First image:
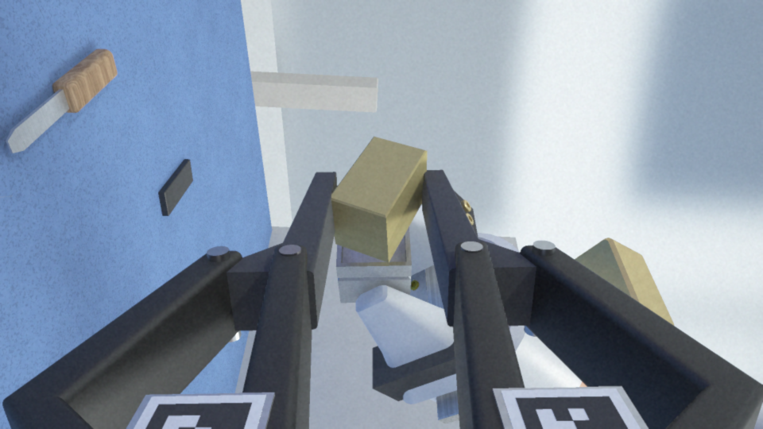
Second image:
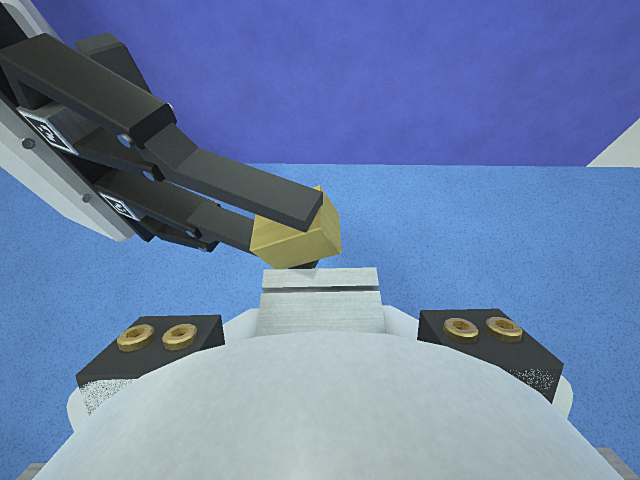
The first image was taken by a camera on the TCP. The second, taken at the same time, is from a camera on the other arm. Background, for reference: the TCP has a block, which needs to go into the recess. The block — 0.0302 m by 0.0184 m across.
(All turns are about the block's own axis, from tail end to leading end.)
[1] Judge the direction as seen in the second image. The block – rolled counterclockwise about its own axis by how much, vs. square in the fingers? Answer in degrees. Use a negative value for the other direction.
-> 26.1

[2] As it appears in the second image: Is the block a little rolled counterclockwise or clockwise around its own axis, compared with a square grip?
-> counterclockwise
